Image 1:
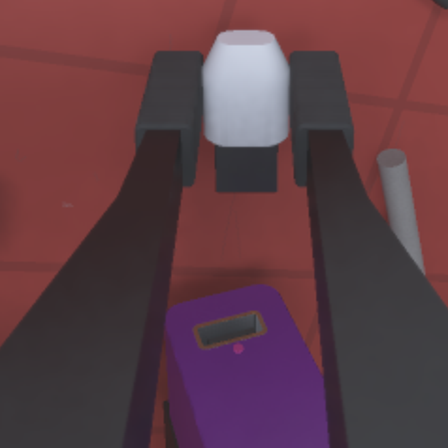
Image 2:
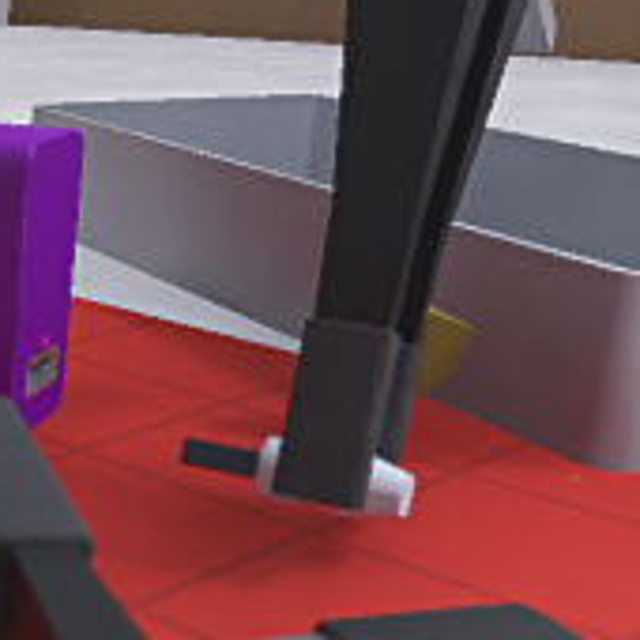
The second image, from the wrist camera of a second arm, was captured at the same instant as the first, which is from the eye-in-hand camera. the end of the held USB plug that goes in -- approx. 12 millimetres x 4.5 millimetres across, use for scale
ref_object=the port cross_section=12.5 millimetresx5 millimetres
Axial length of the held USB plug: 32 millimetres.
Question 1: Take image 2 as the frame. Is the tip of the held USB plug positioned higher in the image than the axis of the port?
No

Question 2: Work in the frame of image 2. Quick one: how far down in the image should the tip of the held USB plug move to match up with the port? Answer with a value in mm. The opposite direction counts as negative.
-8.5

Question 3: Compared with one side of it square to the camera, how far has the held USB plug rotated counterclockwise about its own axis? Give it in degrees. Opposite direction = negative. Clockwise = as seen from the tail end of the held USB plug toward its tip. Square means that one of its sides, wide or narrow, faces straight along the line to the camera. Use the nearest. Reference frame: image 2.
1

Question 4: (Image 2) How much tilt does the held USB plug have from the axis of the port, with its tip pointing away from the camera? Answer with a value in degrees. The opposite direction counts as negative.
0

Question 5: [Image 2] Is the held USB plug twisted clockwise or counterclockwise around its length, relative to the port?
Clockwise

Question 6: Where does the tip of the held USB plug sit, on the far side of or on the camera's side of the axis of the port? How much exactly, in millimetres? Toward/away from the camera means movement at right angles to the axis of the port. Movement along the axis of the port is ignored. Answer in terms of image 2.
Camera's side, 3.3 mm

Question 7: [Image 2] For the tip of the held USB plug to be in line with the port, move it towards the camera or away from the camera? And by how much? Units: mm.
Away, 3.3 mm
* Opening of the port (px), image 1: [230, 329]
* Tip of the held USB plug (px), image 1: [246, 186]
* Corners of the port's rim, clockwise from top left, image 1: [196, 328], [255, 313], [263, 330], [203, 346]
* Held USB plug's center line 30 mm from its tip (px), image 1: [245, 48]
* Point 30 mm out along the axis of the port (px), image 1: [227, 206]
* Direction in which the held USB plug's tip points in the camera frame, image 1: [0.00, 0.92, 0.40]
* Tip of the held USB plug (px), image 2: [190, 451]
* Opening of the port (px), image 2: [41, 370]
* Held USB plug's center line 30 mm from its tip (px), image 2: [391, 493]
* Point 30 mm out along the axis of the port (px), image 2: [215, 403]
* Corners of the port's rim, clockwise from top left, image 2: [29, 366], [56, 349], [54, 375], [26, 393]
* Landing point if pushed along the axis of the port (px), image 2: [25, 416]
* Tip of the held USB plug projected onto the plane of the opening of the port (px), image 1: [247, 299]

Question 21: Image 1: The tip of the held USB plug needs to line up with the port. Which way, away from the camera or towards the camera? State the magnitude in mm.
Towards, 8.4 mm

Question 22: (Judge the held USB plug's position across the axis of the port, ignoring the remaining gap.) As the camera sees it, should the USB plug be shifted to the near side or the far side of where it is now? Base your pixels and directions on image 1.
the near side
